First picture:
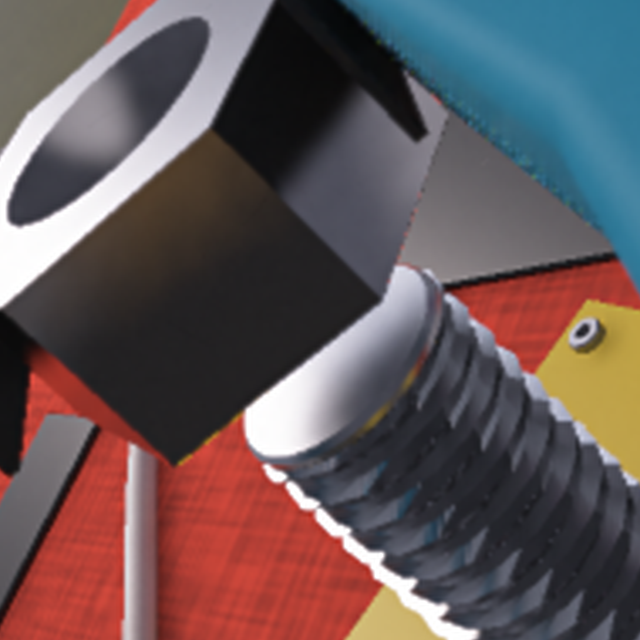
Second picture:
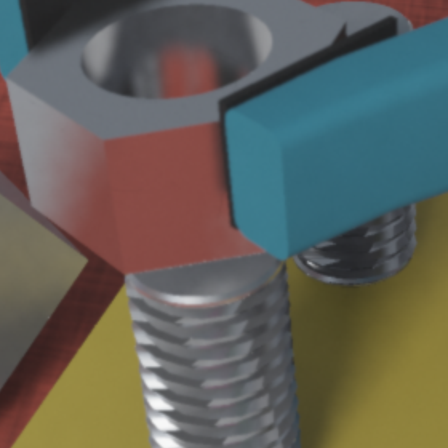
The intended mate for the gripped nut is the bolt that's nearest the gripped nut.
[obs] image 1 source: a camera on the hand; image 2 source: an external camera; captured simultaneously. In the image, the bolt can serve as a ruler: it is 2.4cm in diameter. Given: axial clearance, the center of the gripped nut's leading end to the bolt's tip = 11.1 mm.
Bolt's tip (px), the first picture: (334, 357)
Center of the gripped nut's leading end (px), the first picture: (261, 271)
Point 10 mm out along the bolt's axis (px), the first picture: (261, 286)
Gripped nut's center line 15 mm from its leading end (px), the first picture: (147, 161)
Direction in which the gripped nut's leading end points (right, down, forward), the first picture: [0.69, 0.69, 0.23]
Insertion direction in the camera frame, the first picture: [0.69, 0.69, 0.23]
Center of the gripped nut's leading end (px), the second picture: (191, 181)
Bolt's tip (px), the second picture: (202, 249)
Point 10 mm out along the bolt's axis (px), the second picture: (196, 191)
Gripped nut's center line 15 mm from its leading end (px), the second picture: (179, 86)
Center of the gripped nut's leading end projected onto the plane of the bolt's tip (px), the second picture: (198, 246)
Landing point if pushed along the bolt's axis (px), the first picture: (342, 350)
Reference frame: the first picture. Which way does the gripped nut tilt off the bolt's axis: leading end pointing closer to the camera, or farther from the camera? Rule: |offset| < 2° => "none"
none
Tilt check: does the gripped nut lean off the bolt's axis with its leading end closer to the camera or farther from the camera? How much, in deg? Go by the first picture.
0°
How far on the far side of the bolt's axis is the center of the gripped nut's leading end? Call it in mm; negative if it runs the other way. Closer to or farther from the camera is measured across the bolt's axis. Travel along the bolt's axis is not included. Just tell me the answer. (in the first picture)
0
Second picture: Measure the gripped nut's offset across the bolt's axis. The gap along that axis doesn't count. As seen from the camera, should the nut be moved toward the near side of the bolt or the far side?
near
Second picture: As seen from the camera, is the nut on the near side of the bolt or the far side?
far
